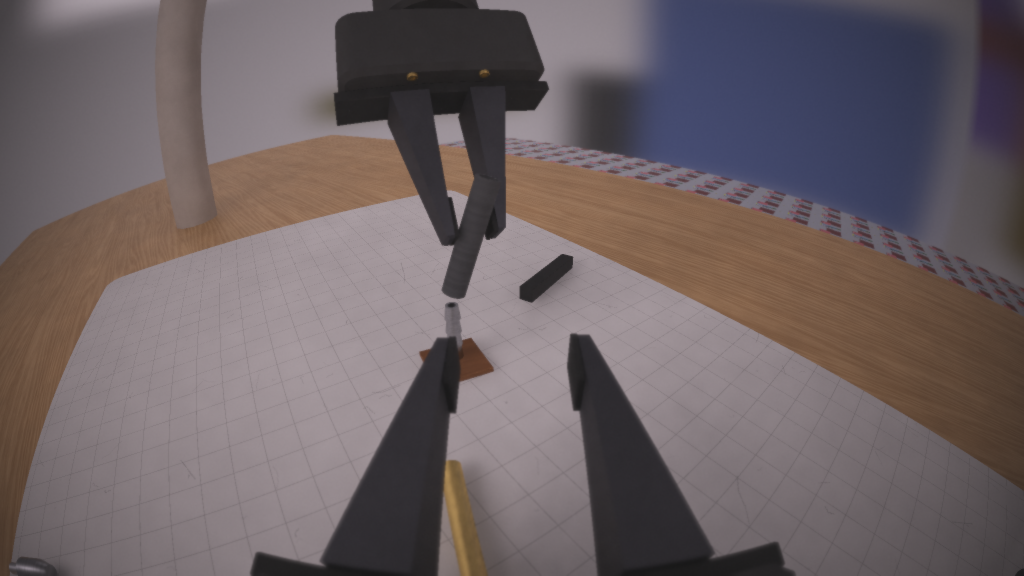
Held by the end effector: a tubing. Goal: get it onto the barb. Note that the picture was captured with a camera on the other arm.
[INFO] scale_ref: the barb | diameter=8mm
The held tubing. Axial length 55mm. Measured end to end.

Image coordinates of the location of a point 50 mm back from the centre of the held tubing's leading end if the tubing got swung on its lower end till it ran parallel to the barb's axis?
x=446, y=185
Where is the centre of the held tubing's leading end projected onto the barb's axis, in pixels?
x=450, y=292
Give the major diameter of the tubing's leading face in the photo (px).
25 px
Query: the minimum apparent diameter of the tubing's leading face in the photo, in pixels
10 px
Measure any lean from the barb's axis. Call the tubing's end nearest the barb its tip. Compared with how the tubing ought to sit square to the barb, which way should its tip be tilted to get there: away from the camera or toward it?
Away from the camera
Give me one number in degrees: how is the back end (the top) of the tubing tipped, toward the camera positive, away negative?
-3°
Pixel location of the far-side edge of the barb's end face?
x=451, y=301
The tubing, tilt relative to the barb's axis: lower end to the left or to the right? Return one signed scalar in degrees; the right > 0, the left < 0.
-19
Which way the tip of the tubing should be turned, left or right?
It should be turned to the right.
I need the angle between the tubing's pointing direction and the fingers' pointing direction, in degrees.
42°
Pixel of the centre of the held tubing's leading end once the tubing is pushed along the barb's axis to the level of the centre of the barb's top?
x=454, y=305
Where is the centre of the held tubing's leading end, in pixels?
x=453, y=293
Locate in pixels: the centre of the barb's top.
x=451, y=305
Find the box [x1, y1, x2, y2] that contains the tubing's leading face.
[441, 287, 465, 299]
